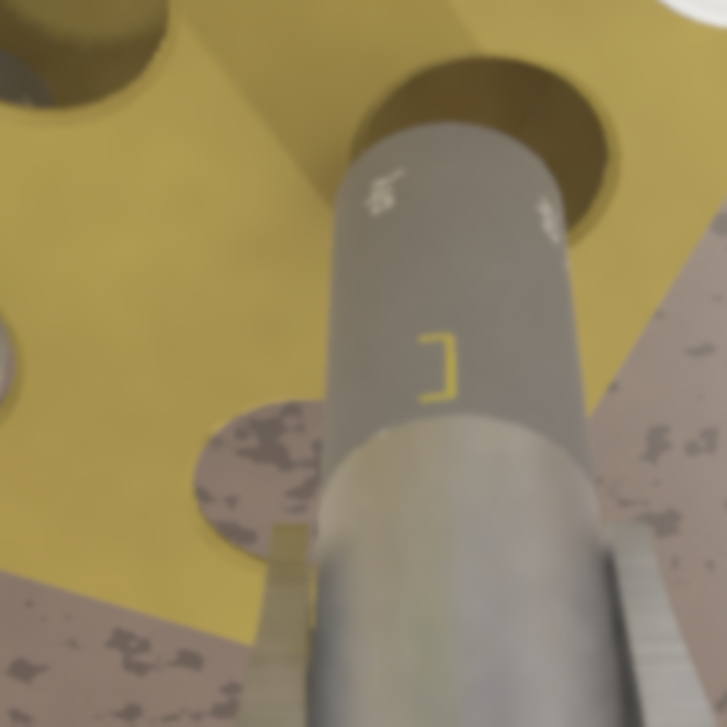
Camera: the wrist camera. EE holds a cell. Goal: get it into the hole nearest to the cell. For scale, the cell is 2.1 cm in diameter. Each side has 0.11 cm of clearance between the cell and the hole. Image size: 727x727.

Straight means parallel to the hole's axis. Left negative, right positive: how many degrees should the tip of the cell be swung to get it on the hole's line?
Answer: -2°
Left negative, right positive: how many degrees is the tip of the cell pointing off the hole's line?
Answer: 2°
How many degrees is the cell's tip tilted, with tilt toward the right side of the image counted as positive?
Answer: 2°
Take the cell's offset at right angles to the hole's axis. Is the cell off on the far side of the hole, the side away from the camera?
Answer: Yes
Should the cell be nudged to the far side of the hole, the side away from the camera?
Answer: No
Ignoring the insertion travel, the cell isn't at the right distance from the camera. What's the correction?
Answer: Bring it closer to the camera.
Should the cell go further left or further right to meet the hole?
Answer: right
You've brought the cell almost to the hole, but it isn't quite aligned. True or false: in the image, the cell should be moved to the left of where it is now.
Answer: False
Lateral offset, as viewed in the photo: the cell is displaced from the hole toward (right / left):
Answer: Left
